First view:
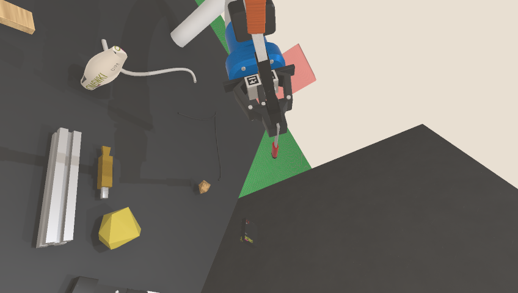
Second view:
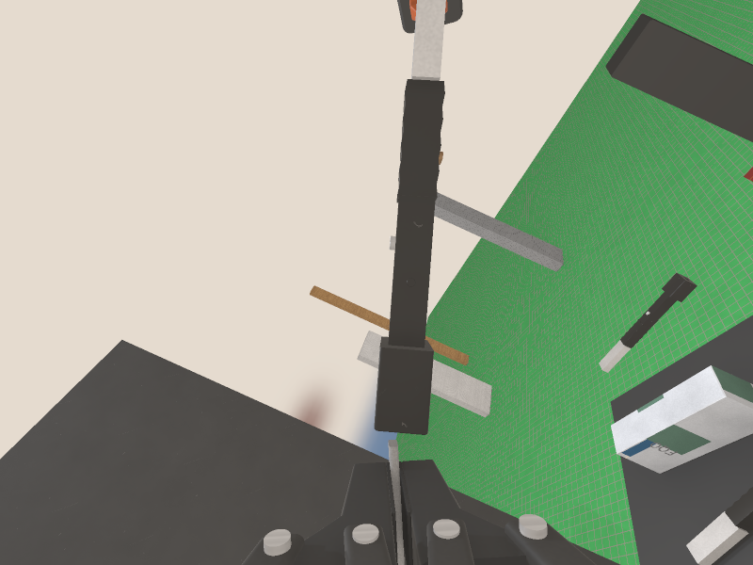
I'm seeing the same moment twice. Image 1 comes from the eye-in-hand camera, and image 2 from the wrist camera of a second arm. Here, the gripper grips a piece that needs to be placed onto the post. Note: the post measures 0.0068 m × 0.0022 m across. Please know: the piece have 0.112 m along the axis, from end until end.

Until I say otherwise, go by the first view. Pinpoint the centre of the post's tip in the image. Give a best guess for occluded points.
(278, 124)
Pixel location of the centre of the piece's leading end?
(275, 116)
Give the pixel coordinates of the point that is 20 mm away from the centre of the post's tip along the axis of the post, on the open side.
(279, 116)
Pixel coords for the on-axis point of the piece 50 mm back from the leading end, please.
(267, 83)
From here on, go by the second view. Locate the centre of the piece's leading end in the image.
(399, 419)
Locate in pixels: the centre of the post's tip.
(393, 443)
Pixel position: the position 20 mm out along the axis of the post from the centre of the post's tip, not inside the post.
(388, 362)
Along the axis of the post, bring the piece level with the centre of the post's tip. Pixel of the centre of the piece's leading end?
(401, 450)
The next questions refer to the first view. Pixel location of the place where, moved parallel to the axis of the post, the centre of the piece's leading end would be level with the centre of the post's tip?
(274, 119)
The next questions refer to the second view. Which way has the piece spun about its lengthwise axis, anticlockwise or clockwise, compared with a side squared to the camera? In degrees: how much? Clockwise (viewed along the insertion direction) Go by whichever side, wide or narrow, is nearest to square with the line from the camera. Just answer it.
Anticlockwise, 3°
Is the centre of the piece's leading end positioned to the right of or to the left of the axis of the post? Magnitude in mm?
Right, 2.0 mm
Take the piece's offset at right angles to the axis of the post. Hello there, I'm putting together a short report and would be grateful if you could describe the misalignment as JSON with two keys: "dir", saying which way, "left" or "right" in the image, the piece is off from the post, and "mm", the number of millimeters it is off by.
{"dir": "right", "mm": 2.0}
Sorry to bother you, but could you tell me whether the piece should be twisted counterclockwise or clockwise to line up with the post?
Counterclockwise
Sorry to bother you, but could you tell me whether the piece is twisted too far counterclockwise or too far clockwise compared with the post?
Clockwise
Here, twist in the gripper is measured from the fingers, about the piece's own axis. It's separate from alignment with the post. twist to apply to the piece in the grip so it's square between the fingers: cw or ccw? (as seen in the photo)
cw
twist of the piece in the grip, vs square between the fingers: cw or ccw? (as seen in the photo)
ccw
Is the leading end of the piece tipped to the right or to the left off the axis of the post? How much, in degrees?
Left, 7°
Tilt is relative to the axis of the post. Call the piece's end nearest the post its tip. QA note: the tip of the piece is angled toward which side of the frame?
Left
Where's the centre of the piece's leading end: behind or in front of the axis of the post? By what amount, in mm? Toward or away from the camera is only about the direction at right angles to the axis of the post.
In front, 6.5 mm
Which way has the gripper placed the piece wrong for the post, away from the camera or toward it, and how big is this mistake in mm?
Toward the camera, 6.5 mm.
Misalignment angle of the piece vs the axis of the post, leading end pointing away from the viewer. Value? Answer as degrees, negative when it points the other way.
+8
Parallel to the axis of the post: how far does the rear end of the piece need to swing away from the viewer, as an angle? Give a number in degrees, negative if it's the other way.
+8
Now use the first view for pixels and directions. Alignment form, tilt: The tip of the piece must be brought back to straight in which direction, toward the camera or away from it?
The tip must be brought back 5° away from the camera.
